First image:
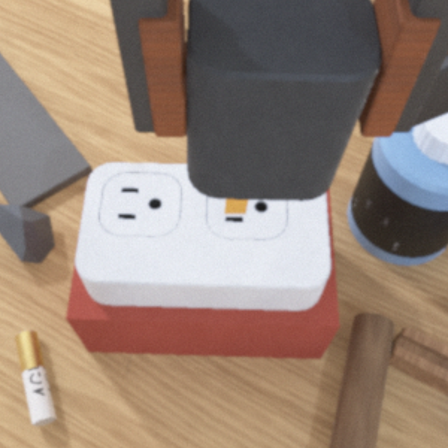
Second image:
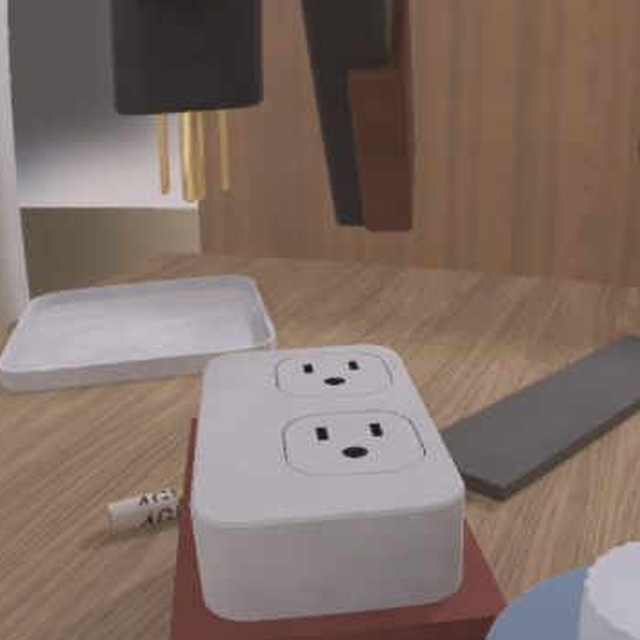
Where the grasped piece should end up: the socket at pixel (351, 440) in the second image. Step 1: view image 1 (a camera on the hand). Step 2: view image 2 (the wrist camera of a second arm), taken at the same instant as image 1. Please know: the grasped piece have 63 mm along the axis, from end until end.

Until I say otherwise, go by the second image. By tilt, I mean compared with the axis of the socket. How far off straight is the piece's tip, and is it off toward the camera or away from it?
2.5°, away from the camera
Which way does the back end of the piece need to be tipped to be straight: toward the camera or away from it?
The back end needs to be tipped away from the camera.
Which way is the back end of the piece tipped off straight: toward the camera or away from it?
The back end is tipped toward the camera.
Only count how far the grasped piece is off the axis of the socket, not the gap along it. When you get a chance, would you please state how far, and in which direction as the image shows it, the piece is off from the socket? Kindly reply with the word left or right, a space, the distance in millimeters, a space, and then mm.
left 31.3 mm
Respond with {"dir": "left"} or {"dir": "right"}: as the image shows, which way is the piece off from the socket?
{"dir": "left"}
